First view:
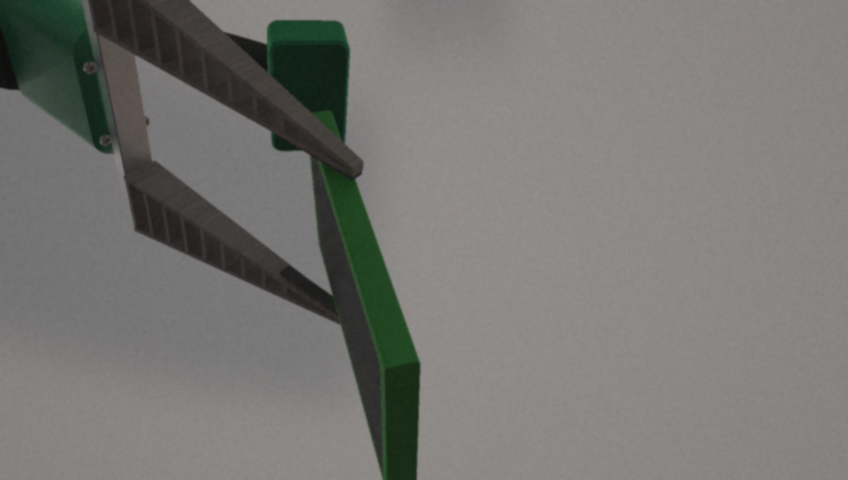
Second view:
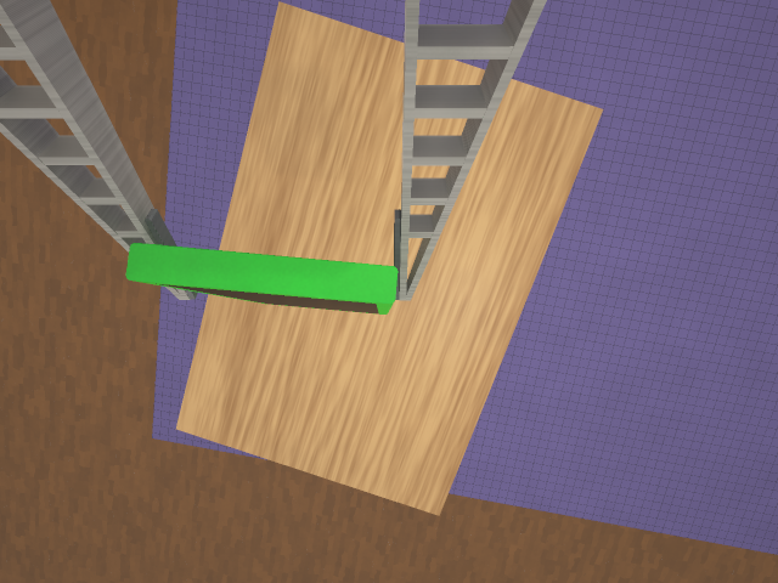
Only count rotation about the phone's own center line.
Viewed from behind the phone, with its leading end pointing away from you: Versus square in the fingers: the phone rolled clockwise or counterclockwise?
Clockwise
